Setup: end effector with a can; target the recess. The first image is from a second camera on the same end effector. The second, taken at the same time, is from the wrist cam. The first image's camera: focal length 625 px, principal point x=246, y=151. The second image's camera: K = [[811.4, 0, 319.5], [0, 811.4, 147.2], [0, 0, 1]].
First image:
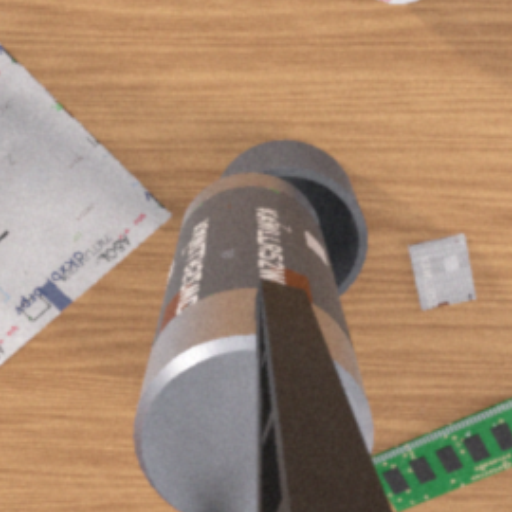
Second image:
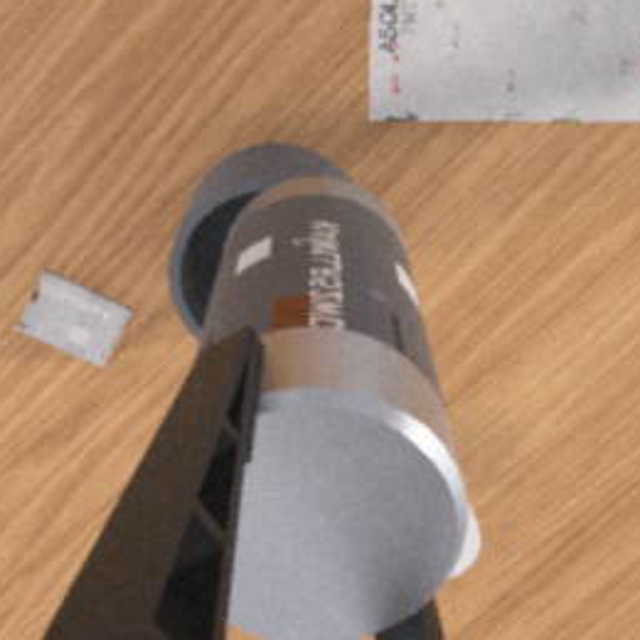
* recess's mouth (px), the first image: x=286, y=244
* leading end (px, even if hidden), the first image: x=250, y=236
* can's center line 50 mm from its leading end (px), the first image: x=251, y=309
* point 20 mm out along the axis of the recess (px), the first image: x=288, y=269
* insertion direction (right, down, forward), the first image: [0.03, -0.29, 0.96]
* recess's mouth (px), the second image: x=272, y=277
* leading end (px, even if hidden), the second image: x=315, y=259
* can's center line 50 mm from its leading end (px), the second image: x=314, y=354
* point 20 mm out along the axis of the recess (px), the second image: x=270, y=309
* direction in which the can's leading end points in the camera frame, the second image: [0.00, -0.29, 0.96]
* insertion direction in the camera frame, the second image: [-0.02, -0.28, 0.96]
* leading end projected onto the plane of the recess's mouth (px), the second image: x=315, y=254
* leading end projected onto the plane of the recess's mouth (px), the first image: x=250, y=233

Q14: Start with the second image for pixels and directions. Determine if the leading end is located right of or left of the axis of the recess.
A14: right

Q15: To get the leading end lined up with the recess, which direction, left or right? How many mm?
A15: left, 12 mm

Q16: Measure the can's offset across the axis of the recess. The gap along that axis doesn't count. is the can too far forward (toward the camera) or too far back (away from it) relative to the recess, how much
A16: too far forward, 7 mm

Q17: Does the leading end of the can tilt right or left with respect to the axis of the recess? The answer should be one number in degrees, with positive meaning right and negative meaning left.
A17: +1
